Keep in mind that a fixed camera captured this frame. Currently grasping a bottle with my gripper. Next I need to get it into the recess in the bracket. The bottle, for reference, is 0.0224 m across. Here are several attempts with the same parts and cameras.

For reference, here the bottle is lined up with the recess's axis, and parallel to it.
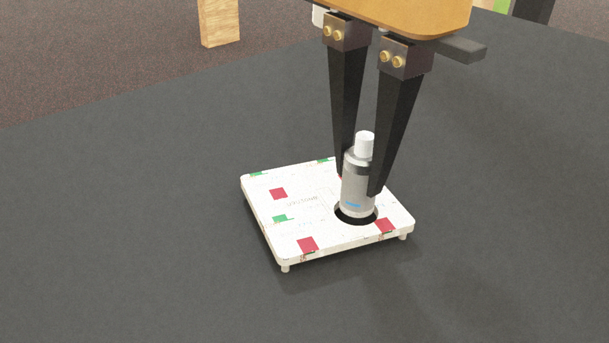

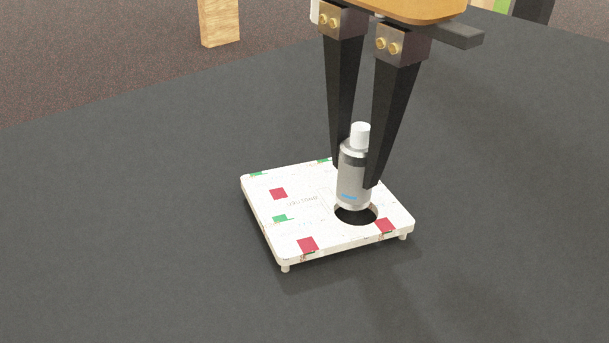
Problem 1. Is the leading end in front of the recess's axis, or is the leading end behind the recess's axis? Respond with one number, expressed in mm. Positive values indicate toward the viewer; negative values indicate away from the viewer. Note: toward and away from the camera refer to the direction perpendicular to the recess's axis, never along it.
1

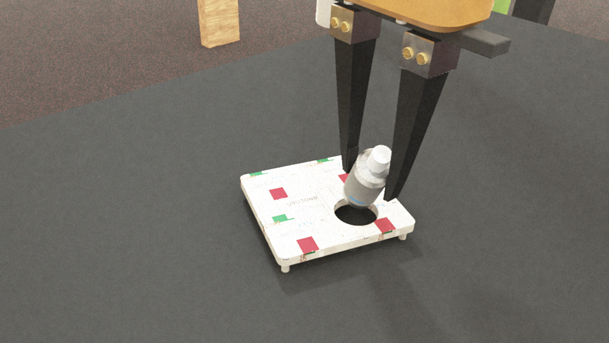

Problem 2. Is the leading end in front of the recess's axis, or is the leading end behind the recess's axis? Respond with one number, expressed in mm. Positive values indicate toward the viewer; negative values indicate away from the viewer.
-5

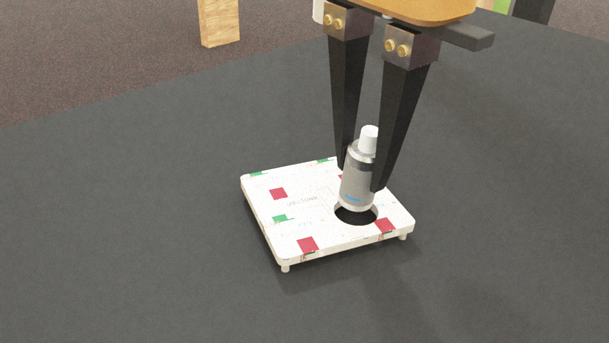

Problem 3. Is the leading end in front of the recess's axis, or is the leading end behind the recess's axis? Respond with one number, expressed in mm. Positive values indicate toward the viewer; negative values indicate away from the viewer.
2

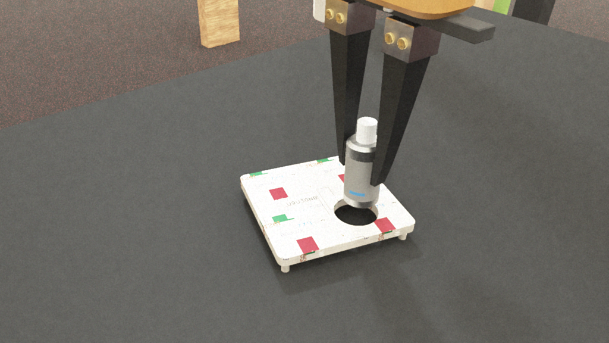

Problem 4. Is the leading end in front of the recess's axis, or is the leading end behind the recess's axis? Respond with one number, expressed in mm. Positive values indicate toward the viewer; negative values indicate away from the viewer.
2

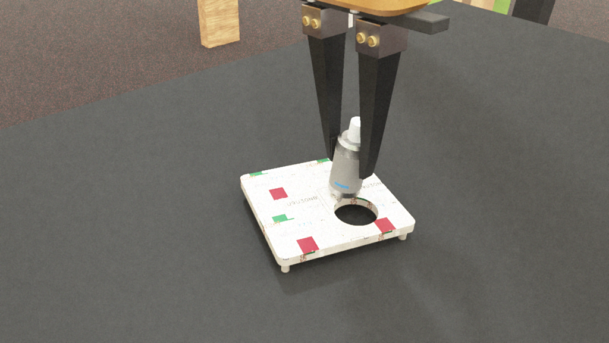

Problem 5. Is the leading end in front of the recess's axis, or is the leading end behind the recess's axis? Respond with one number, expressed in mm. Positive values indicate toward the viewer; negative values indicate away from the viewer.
-18

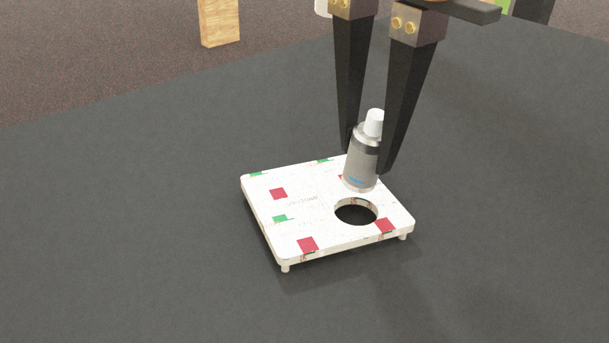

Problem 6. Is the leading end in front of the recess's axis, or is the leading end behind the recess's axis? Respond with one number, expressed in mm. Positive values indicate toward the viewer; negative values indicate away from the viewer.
-7

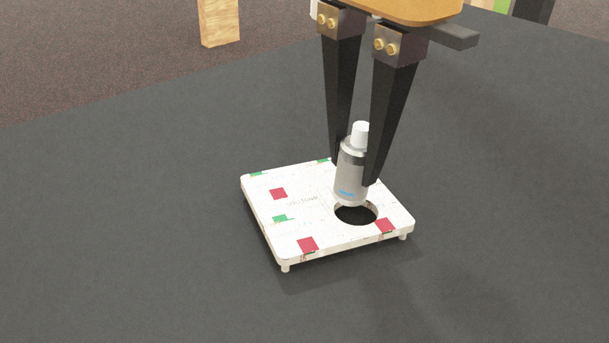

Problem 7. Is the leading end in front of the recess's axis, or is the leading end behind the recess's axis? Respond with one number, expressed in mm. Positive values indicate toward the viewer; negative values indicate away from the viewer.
-5
